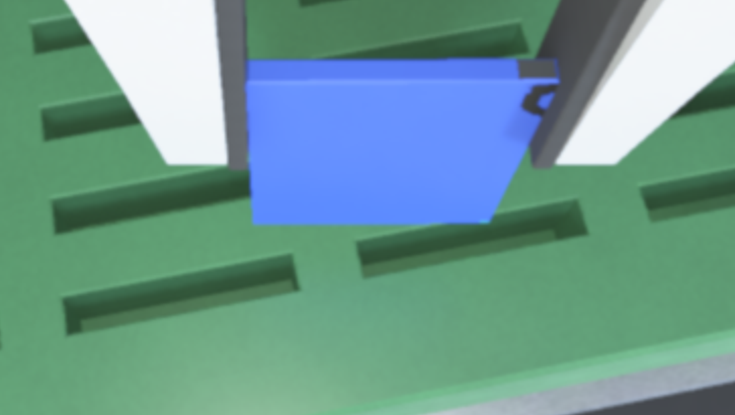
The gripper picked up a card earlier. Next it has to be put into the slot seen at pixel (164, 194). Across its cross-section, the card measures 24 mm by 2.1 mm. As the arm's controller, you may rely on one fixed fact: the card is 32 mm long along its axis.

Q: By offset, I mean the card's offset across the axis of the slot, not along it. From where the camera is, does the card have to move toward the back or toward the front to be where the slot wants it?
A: back
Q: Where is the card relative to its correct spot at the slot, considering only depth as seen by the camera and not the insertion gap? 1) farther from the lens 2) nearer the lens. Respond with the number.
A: 2
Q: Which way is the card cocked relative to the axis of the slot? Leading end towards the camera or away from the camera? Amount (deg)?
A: towards, 3 degrees
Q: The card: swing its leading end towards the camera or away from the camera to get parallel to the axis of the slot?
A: away
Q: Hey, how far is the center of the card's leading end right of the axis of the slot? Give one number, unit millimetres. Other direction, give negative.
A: +22.2
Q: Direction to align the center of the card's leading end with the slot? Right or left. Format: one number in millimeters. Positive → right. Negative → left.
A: -22.2
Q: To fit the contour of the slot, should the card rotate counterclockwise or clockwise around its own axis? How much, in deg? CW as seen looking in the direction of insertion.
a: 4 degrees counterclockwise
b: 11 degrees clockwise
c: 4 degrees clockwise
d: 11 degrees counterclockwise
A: d
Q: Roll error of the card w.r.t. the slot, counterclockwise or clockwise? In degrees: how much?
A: clockwise, 11 degrees
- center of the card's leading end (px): (370, 214)
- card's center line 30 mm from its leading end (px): (399, 81)
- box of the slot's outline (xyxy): [50, 157, 279, 233]
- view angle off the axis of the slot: 19 degrees
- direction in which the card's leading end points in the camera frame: [0.01, 0.46, 0.89]
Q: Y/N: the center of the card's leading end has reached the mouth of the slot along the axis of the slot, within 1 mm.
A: no
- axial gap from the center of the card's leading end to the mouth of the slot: 12.4 mm
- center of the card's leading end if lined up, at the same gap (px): (153, 157)
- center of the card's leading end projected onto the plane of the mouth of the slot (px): (362, 247)
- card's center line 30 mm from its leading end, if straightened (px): (397, 99)
